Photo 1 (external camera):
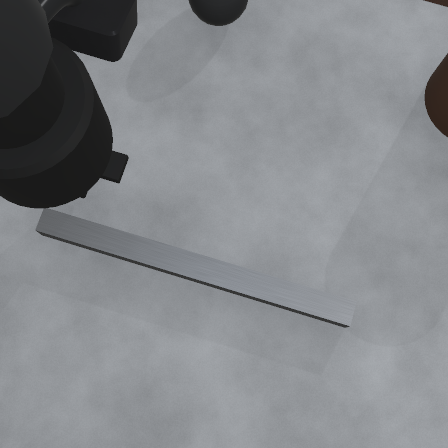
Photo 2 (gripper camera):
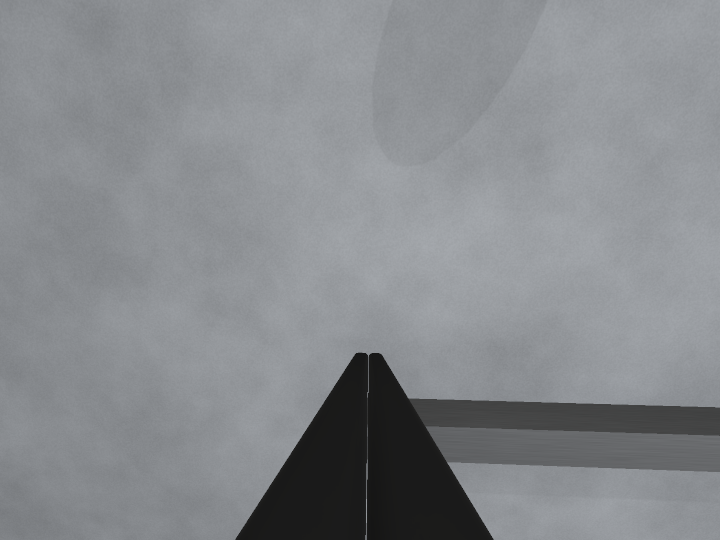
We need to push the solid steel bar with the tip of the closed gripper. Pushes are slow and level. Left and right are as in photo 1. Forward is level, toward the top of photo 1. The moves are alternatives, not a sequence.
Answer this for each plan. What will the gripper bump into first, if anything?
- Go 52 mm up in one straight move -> Nothing
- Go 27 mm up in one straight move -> Nothing
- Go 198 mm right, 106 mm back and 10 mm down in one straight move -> The solid steel bar
